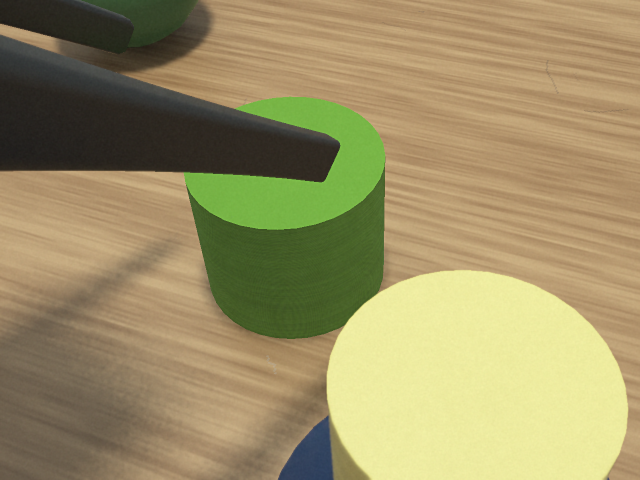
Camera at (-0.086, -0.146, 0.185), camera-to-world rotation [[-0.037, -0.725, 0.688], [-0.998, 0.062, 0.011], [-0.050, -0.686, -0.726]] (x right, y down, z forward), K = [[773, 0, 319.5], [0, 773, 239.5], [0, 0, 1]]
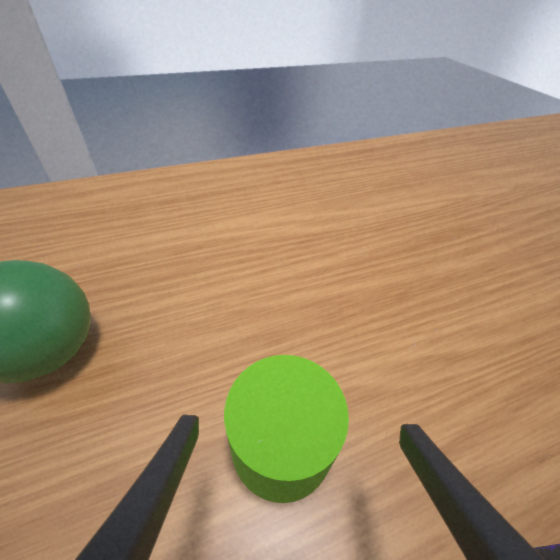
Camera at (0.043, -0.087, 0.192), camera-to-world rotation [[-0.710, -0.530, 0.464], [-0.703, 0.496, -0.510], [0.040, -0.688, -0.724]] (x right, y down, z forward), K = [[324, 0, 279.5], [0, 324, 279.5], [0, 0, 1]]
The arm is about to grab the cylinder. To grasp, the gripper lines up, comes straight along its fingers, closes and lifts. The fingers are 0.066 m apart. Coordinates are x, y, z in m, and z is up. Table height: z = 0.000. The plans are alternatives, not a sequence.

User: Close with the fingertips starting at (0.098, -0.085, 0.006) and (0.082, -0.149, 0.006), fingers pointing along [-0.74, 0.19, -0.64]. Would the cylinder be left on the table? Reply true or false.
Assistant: true

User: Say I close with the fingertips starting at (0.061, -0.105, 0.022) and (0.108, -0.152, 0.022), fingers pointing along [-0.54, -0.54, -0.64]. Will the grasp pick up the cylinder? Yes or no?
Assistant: Yes

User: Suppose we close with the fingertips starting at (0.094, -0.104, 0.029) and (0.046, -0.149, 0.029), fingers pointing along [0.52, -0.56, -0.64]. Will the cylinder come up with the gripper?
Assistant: Yes.
